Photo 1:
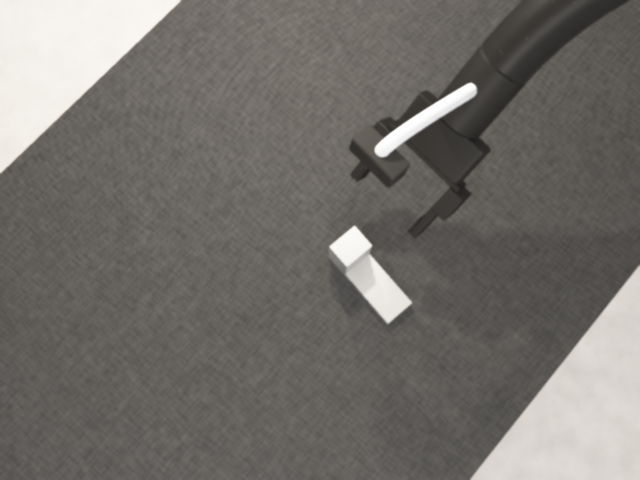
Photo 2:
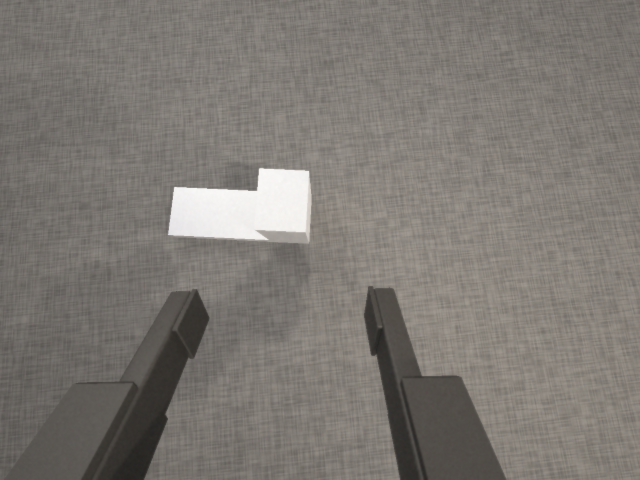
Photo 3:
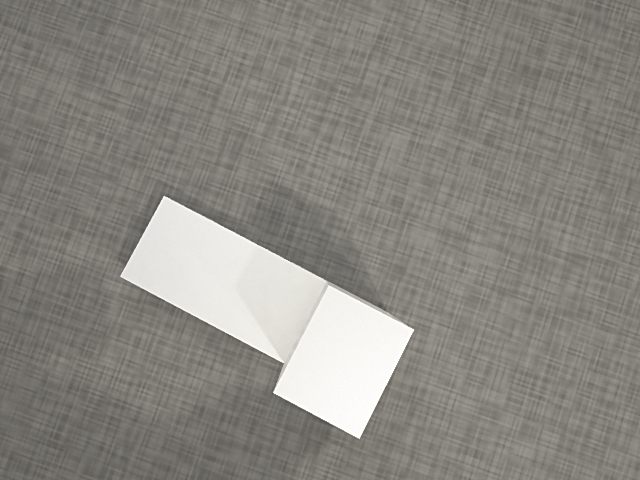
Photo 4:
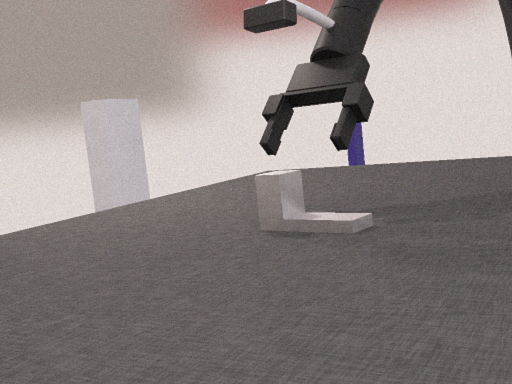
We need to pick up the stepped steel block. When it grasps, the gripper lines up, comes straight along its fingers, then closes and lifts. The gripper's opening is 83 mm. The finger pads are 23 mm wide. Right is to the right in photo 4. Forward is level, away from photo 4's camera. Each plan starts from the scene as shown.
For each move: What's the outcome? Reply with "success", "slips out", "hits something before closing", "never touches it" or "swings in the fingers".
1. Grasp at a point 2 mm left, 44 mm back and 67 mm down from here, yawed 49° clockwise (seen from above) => hits something before closing
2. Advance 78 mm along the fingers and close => success
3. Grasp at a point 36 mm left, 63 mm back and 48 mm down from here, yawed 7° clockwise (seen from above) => success
